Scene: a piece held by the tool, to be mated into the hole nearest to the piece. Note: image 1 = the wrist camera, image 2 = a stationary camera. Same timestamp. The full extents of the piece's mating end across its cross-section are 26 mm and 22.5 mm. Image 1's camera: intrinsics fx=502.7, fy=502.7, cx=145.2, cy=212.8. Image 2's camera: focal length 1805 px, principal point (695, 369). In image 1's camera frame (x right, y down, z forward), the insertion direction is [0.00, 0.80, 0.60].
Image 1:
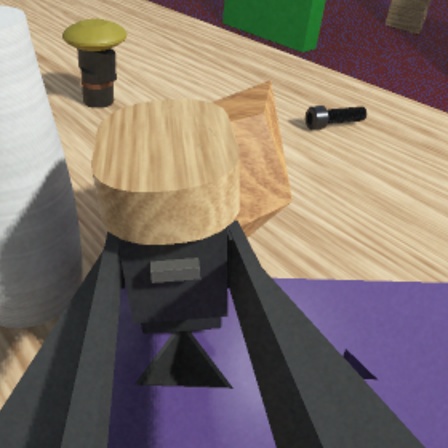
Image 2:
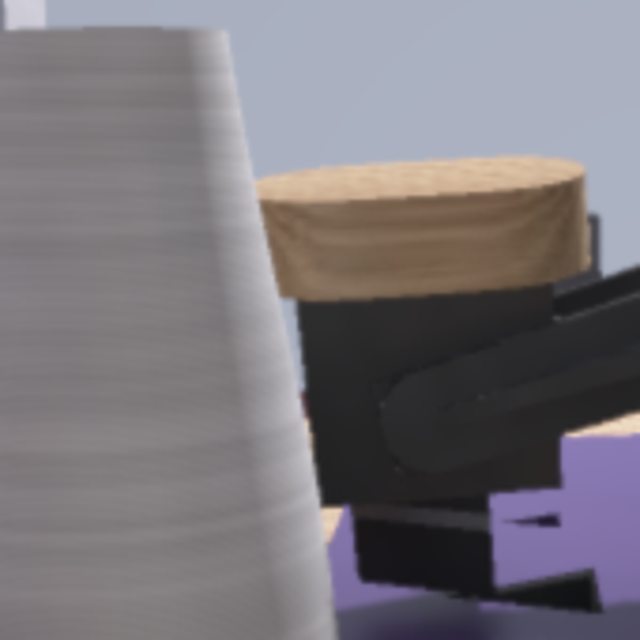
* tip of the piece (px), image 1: (180, 315)
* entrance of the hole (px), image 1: (182, 362)
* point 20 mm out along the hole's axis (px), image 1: (185, 320)
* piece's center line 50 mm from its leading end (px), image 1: (168, 191)
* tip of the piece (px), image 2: (448, 574)
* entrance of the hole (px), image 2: (547, 592)
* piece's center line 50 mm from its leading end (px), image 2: (425, 282)
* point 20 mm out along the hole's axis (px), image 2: (543, 476)
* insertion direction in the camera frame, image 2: [0.02, 0.99, 0.15]
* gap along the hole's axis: 4.0 mm
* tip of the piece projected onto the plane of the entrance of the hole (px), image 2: (449, 597)
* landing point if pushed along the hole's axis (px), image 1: (180, 323)
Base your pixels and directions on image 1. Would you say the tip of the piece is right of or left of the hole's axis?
left
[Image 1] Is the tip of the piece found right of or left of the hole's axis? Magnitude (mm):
left, 1.7 mm
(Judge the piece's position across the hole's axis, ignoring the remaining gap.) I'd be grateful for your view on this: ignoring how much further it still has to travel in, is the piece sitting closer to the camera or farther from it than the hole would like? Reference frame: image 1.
farther
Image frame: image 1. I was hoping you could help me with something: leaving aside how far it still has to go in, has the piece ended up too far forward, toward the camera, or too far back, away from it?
back
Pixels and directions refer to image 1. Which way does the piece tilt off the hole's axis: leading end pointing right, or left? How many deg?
right, 6 deg
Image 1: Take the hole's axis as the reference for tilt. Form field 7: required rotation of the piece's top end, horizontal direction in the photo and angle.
Right, 6°
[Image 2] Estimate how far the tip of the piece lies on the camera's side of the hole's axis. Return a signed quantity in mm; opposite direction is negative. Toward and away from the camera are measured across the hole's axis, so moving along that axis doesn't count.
0.4
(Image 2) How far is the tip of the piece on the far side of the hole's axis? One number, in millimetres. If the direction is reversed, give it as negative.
-0.4
